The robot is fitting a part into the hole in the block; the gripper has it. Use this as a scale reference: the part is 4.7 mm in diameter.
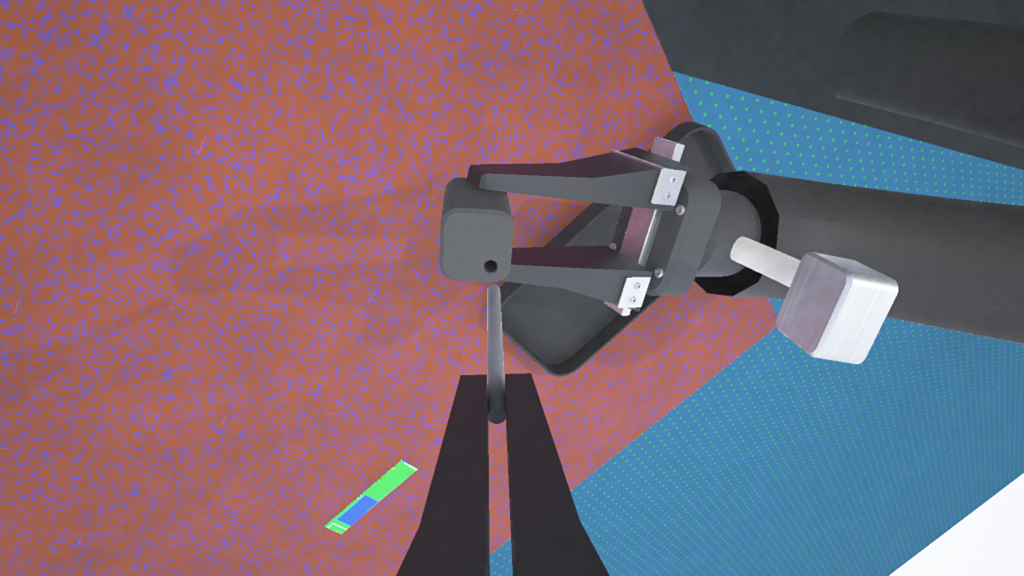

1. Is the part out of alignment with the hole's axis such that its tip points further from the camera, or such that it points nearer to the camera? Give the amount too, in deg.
further, 1 degree

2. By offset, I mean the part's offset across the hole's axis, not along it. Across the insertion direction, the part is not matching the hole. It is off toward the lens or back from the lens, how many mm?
Toward the lens, 0.8 mm.

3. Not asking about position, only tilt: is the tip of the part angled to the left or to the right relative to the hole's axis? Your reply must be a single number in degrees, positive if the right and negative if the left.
2

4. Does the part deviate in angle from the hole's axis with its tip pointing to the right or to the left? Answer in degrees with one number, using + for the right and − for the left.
2

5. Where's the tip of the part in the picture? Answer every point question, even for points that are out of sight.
[493, 290]

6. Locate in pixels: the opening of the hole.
[490, 266]

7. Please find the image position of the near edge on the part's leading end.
[493, 284]

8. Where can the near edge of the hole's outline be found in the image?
[490, 260]

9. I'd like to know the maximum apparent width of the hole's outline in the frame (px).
14 px

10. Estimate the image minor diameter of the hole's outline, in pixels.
12 px

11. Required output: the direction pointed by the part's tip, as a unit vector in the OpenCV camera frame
[-0.03, -0.44, 0.90]

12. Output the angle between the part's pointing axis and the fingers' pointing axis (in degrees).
0 degrees

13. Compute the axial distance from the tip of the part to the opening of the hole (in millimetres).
22.1 mm

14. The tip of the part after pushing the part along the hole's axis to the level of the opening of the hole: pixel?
[491, 265]
